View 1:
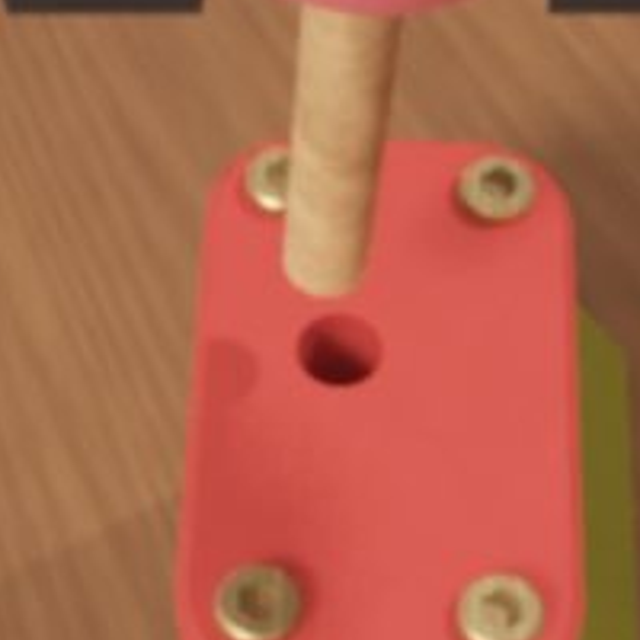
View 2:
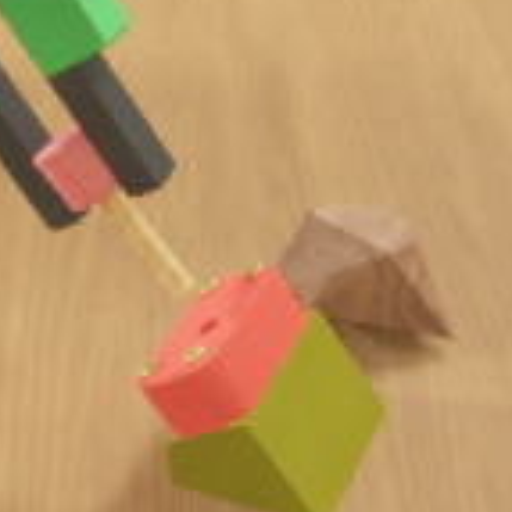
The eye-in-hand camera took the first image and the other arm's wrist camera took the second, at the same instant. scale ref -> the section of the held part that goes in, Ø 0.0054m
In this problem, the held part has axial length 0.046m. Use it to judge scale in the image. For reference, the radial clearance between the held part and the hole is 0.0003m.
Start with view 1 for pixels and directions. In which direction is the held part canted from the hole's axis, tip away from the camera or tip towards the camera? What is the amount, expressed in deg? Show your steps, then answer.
Tip at (326, 261)
20 mm back along its center line: (349, 45)
If it were straight, that would be at (331, 51)
The difference has a component of 6.4 px away from the camera
At about 14.2 px/mm, that's 6.4 / 14.2 = 0.5 mm
Its tail end leans asin(0.5 / 20) = 1° that way, so its tip points towards the camera
Answer: 1° towards
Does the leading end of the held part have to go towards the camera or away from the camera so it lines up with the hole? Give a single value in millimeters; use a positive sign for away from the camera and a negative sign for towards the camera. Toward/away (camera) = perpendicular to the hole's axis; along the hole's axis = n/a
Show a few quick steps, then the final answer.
View 1: tip at (326, 261), hole at (339, 350)
View 2: tip at (185, 289), hole at (208, 326)
Let g be the gap along the axis, d the offset away from view 1's camera, and s the offset to the right in view 1
s ≈ -1.0 mm
In view 1 it looks 5.6 mm out along the axis: 0.53 g + 0.85 d + 0.01 s = 5.6
In view 2 it looks 10.2 mm out along the axis: 0.94 g - 0.24 d + 0.23 s = 10.2
Solving: g = 11.0 mm, d = -0.3 mm
Answer: 0.3
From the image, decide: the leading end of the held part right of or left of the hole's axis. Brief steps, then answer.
Tip at (326, 261), hole at (339, 350)
Gap along the axis ≈ 10.9 mm
Pushed straight in, it lands at (324, 353)
Its miss has a component of 15.3 px left
Scale that way ≈ 14.69 px/mm
Offset = 15.3 / 14.69 = 1.0 mm
Answer: left
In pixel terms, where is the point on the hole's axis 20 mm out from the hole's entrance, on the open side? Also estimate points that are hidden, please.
(346, 170)
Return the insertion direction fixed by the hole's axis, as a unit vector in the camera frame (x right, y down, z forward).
[-0.03, 0.49, 0.87]
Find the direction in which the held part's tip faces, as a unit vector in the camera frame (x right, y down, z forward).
[-0.08, 0.51, 0.86]
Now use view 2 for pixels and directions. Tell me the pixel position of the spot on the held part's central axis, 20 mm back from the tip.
(133, 225)
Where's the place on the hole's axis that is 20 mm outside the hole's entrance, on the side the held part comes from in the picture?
(160, 261)
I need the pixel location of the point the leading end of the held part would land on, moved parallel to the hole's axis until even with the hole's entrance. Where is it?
(211, 324)
